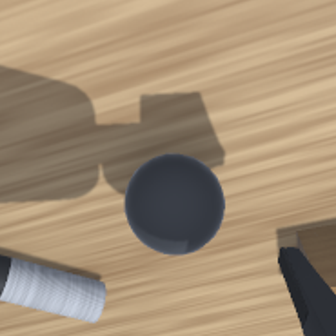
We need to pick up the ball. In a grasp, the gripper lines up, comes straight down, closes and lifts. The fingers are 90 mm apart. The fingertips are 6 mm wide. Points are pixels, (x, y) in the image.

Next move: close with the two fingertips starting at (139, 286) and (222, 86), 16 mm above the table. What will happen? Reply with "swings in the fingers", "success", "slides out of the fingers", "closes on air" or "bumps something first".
success
